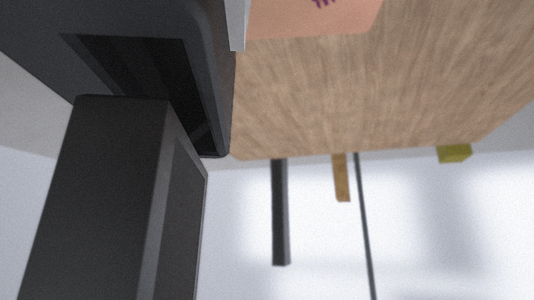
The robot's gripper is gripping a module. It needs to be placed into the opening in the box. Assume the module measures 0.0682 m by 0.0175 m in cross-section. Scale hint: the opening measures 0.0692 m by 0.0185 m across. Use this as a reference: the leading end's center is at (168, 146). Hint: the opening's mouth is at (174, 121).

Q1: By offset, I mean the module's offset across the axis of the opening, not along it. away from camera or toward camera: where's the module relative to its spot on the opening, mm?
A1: away from camera, 8.3 mm
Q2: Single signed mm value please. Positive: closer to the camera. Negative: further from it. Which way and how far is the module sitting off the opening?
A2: -8.3
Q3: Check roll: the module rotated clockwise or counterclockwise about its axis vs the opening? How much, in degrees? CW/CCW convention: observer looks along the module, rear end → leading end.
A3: 0°
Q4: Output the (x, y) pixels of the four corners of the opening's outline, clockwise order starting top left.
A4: (70, 38), (180, 44), (216, 155), (171, 153)
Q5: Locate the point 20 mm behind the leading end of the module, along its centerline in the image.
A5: (157, 213)
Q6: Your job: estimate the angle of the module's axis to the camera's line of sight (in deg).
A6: 74
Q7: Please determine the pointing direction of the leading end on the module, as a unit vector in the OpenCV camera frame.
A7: [0.05, -0.94, 0.34]
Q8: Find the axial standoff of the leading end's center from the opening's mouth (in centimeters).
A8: 0.53
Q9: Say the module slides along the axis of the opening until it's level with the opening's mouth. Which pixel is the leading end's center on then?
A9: (170, 130)
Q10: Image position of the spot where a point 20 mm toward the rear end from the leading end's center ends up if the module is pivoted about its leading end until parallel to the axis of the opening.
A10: (157, 213)
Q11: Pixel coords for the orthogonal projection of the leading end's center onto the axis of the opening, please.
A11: (171, 138)
